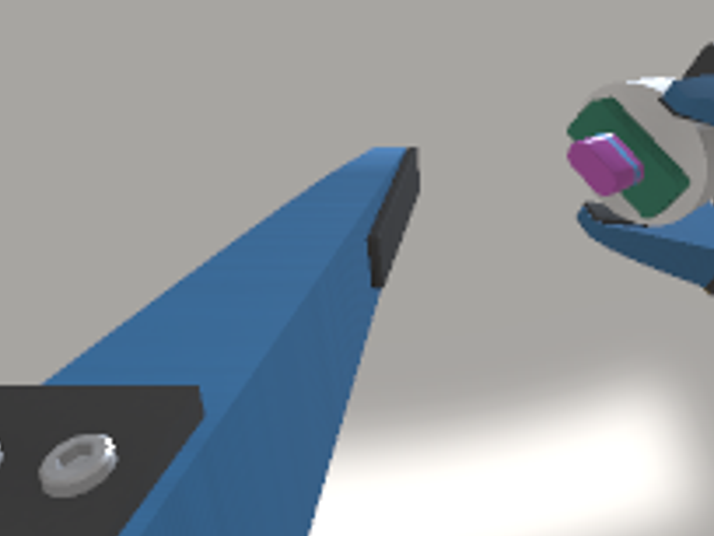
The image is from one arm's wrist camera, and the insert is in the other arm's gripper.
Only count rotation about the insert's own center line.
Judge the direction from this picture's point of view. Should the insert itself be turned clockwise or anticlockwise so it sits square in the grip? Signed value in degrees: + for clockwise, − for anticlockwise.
-7
